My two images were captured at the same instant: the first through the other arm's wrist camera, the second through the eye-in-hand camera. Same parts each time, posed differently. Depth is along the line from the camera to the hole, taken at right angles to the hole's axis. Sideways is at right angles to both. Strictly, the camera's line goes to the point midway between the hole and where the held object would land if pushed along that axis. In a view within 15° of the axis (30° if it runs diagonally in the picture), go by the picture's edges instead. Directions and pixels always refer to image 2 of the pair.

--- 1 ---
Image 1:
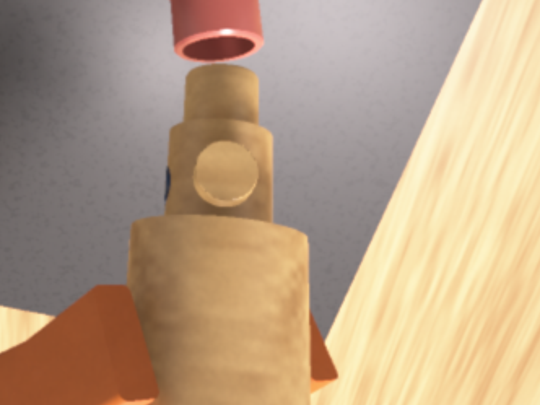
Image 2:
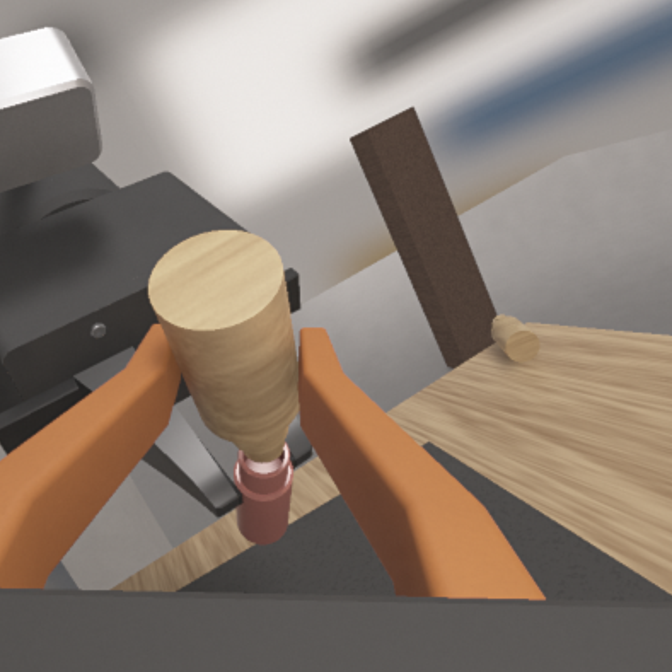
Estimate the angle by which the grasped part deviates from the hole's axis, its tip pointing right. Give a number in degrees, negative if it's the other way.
8

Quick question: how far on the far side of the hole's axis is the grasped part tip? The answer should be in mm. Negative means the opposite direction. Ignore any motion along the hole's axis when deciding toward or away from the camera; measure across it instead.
0.1
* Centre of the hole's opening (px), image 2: (263, 453)
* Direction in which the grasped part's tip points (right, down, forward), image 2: [0.13, 0.62, 0.78]

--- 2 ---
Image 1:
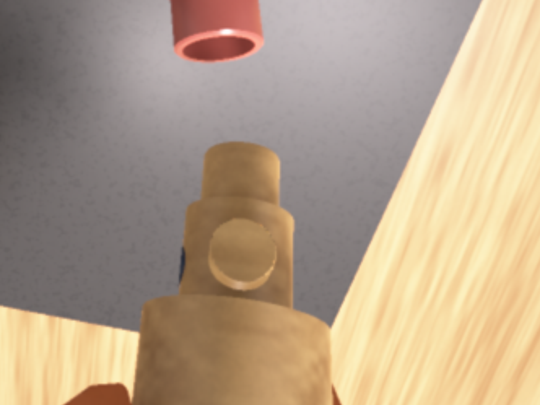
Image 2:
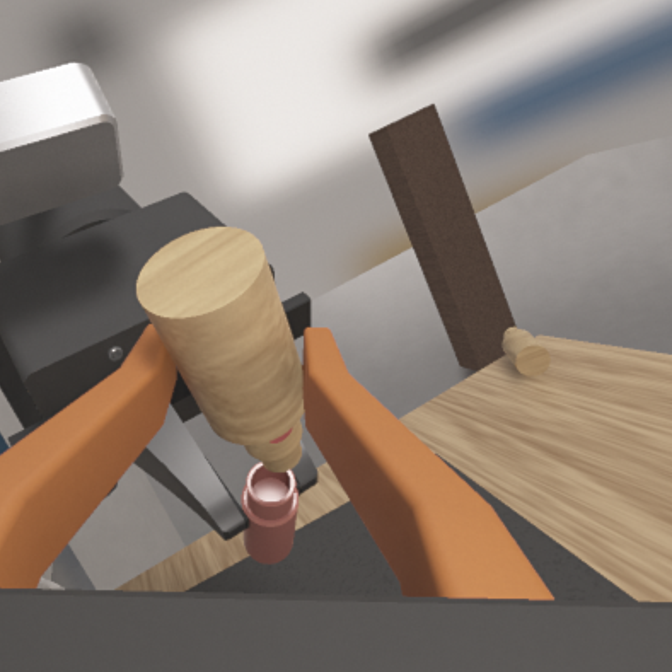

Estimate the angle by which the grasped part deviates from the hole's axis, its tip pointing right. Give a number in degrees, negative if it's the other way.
16
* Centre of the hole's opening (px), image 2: (270, 482)
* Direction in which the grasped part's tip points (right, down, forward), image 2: [0.25, 0.67, 0.70]

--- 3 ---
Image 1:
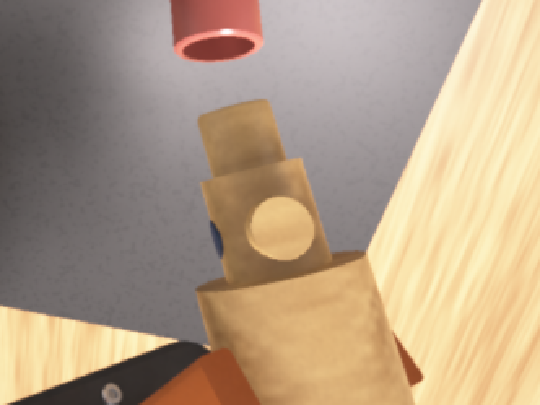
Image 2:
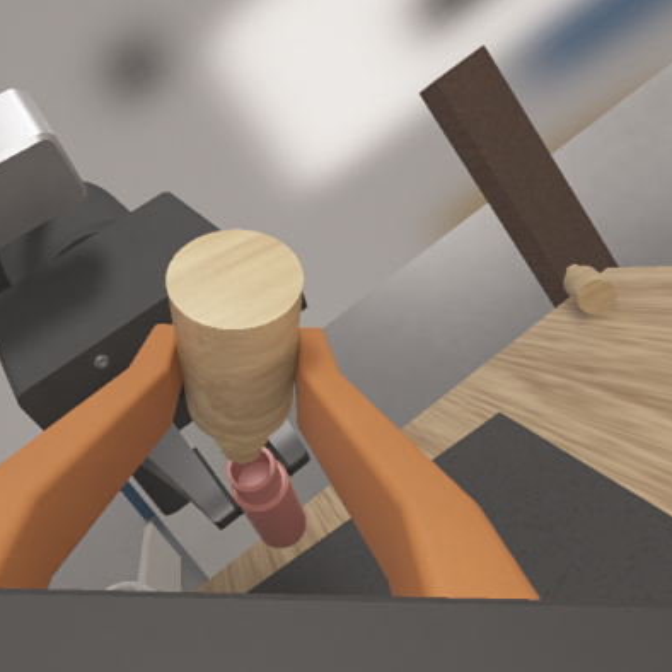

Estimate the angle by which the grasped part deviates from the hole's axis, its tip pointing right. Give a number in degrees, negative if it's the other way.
-12

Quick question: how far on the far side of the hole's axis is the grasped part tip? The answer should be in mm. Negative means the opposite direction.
1.3
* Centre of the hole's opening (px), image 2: (250, 466)
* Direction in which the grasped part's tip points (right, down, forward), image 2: [-0.01, 0.62, 0.78]

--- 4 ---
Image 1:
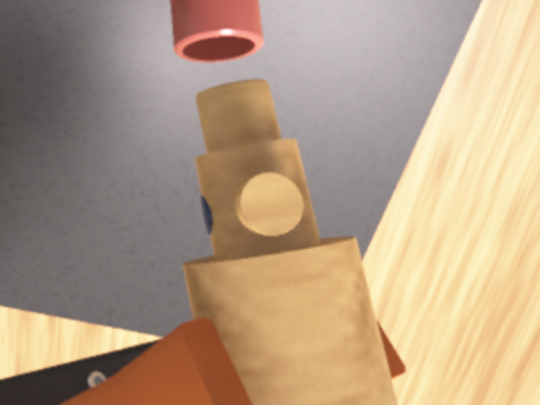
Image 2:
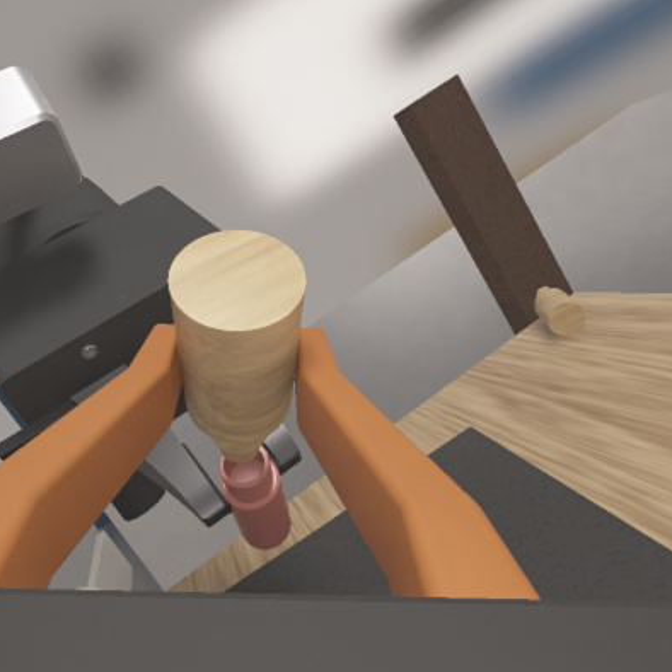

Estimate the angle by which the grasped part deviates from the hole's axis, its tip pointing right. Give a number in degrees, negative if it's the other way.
-9

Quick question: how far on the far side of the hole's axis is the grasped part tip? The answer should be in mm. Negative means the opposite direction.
1.9
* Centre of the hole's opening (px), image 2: (243, 463)
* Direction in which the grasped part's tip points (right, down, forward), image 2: [-0.03, 0.61, 0.79]
